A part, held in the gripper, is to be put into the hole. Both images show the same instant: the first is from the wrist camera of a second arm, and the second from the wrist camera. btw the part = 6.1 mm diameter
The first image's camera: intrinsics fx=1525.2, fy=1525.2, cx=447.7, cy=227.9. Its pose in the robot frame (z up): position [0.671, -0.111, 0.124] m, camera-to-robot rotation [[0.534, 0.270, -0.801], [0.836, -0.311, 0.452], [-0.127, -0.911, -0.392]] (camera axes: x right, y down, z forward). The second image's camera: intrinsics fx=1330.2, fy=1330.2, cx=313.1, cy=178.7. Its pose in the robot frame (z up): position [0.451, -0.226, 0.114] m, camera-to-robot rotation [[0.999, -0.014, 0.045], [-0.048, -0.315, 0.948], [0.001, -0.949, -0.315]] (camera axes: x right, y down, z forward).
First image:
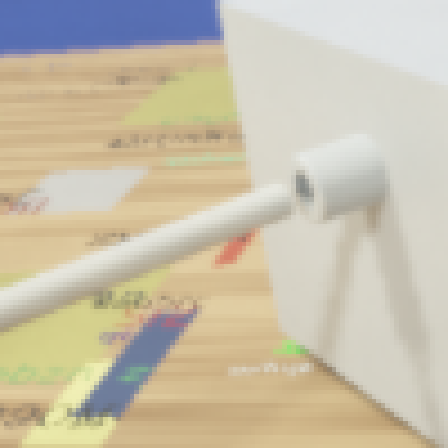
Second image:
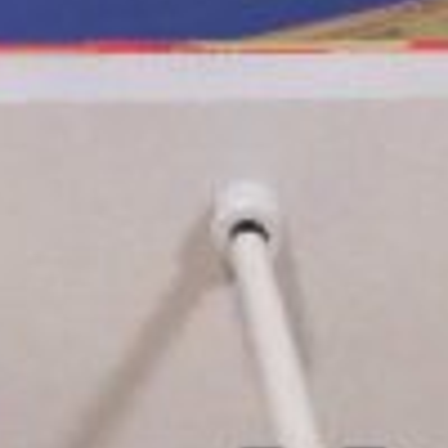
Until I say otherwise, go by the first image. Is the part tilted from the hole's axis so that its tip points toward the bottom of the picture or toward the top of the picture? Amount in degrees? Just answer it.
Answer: Up, 3 degrees
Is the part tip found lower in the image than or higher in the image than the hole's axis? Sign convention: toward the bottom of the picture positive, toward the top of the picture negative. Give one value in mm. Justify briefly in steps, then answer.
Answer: Tip at (283, 199), hole at (304, 190)
Gap along the axis ≈ 4.1 mm
Pushed straight in, it lands at (304, 192)
Its miss has a component of 2.0 px toward the bottom of the picture
Scale that way ≈ 5.96 px/mm
Offset = 2.0 / 5.96 = 0.3 mm
Answer: 0.3
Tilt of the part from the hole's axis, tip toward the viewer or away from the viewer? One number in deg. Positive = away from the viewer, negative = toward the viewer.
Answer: 5
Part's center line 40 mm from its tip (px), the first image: (64, 286)
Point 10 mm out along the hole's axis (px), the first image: (251, 208)
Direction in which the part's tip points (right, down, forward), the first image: [0.78, -0.34, 0.52]
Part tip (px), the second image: (248, 249)
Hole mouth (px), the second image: (248, 238)
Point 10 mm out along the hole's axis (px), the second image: (248, 260)
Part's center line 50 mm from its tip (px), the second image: (283, 388)
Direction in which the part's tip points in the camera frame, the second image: [-0.14, -0.32, 0.94]
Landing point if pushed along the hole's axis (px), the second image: (248, 240)
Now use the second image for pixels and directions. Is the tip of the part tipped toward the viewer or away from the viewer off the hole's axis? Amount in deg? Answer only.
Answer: 0 degrees
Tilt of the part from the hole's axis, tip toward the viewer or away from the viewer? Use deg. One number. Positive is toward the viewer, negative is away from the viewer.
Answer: 0
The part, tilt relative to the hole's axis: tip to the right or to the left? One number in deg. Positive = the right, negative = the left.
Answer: -5
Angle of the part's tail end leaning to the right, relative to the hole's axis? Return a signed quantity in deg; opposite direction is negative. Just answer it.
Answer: 5
